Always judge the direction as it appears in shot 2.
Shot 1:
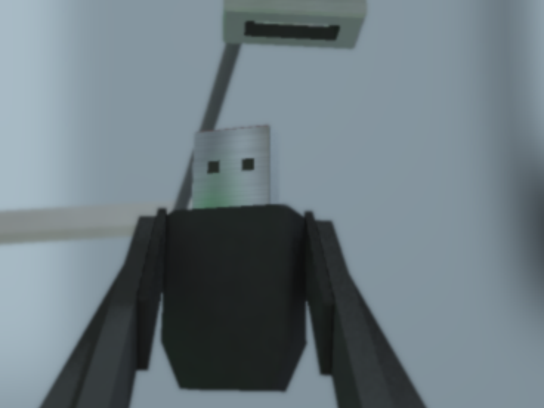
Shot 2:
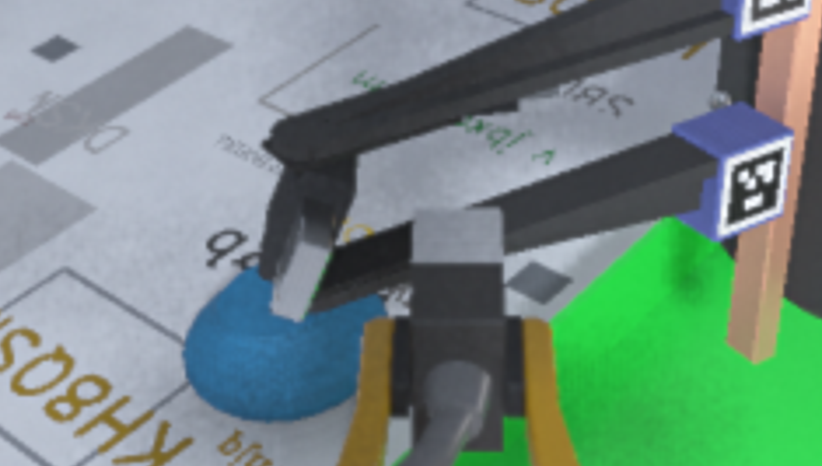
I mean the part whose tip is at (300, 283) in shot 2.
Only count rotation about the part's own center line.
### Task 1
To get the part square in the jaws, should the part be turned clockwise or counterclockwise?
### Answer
Counterclockwise
